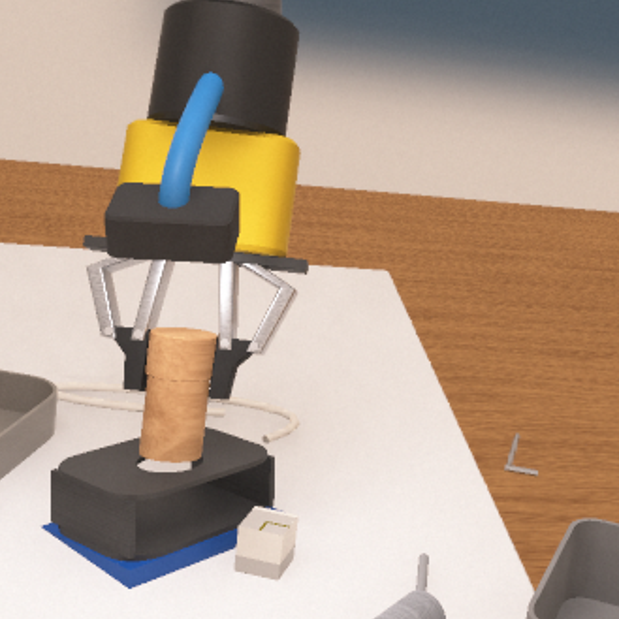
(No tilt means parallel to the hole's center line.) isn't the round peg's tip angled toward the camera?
yes
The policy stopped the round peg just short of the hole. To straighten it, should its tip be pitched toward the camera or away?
Its tip should be pitched away from the camera.
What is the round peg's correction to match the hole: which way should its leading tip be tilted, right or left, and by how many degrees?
Right, 6 degrees
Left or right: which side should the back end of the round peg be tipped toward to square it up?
Left
